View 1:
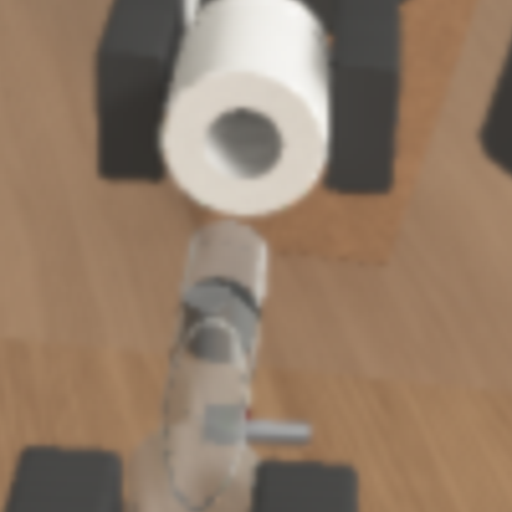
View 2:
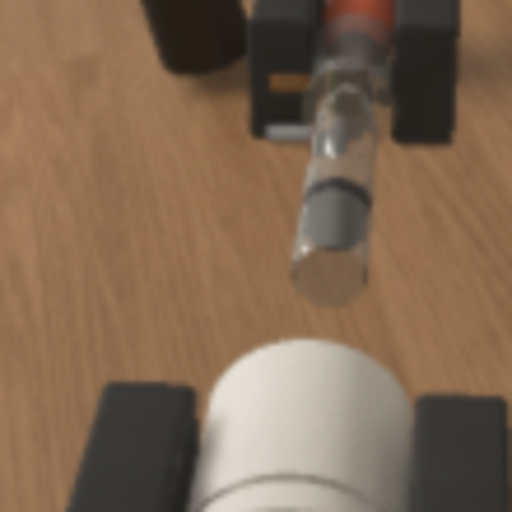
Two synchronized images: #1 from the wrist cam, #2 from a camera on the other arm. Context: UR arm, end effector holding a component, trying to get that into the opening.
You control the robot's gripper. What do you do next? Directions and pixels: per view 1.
It's lined up and straight, so push it straight in.
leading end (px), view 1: (227, 253)
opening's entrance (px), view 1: (243, 144)
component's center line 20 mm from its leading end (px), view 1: (212, 360)
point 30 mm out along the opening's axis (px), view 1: (224, 279)
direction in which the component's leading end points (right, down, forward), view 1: [0.05, -0.54, 0.84]
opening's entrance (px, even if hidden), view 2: (311, 422)
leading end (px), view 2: (329, 277)
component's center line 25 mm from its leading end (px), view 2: (343, 162)
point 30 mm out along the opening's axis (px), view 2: (332, 250)
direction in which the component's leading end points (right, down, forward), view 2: [-0.03, 0.55, -0.83]
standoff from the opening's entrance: 24.7 mm
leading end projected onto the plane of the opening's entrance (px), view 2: (311, 422)
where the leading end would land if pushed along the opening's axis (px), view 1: (243, 144)
